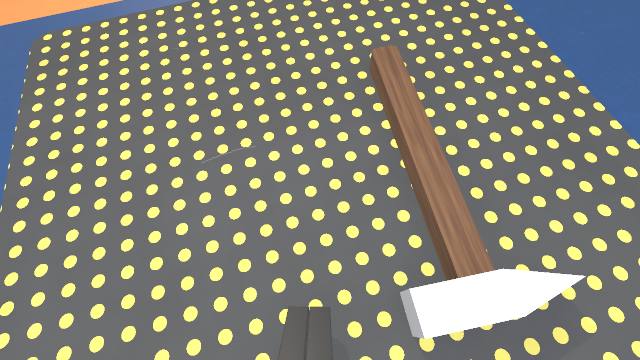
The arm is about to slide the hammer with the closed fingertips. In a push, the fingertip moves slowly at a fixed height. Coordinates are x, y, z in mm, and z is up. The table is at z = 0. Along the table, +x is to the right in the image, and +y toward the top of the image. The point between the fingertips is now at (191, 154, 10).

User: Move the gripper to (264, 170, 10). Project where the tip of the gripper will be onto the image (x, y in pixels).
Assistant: (459, 279)

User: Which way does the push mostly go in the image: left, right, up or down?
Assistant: right

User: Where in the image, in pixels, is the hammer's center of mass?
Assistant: (467, 277)

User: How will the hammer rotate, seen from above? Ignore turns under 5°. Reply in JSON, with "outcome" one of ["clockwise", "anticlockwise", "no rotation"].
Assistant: {"outcome": "no rotation"}

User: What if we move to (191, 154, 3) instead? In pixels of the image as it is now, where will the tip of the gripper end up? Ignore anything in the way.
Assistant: (310, 315)

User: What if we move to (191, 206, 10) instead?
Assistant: (311, 210)

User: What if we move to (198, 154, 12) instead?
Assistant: (324, 315)

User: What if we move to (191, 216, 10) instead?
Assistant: (311, 194)
